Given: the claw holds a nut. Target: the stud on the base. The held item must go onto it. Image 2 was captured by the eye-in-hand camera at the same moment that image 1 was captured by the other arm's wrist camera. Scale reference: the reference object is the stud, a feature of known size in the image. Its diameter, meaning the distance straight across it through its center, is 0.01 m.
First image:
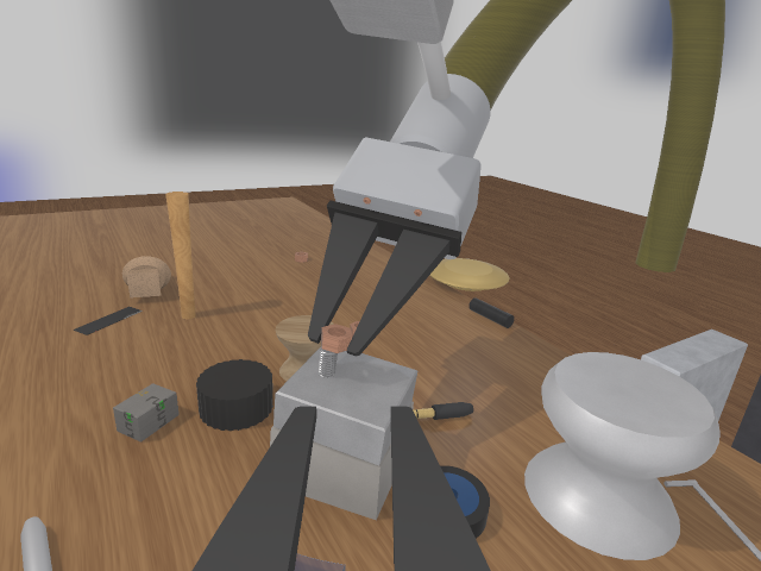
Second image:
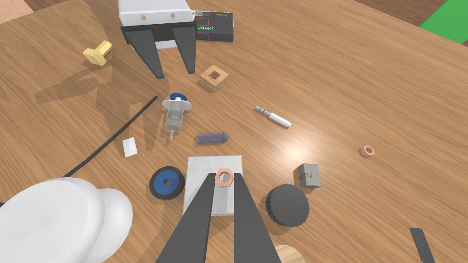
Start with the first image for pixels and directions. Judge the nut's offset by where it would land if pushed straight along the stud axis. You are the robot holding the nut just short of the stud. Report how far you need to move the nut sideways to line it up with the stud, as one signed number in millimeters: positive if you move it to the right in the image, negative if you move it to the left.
-3.1 mm

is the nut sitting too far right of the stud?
yes
